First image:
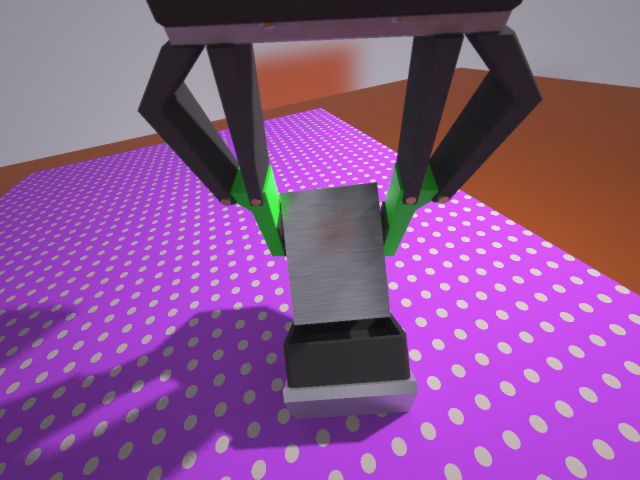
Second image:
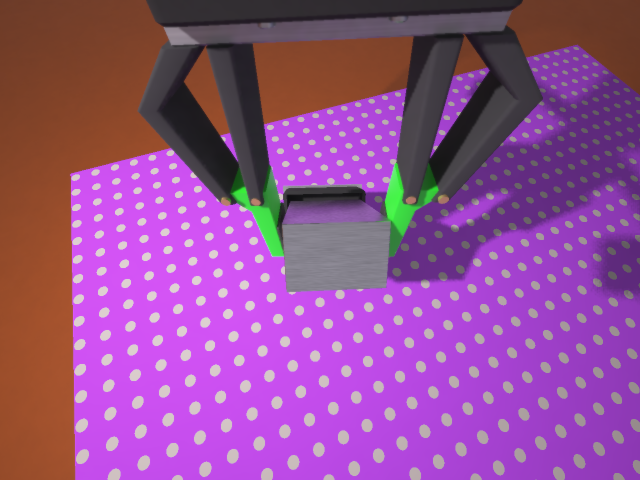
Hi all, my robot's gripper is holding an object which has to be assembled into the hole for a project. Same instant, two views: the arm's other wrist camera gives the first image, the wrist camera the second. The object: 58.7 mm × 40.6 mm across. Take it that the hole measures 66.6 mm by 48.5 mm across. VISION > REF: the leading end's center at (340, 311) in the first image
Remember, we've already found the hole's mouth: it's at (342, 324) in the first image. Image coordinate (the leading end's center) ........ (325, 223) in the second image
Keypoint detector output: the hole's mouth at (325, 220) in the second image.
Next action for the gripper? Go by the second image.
It's lined up and straight, so push it straight in.
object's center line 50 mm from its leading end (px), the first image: (333, 238)
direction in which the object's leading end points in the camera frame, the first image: [0.11, 0.99, 0.02]
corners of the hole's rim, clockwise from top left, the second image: (286, 194), (362, 192), (360, 244), (289, 247)
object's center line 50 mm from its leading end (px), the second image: (331, 240)
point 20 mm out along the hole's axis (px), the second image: (326, 226)
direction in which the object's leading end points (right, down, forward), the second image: [-0.05, -0.30, 0.95]
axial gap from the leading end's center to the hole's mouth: 9.0 mm
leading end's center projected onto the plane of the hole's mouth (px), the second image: (325, 221)
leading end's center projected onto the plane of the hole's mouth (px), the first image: (342, 323)
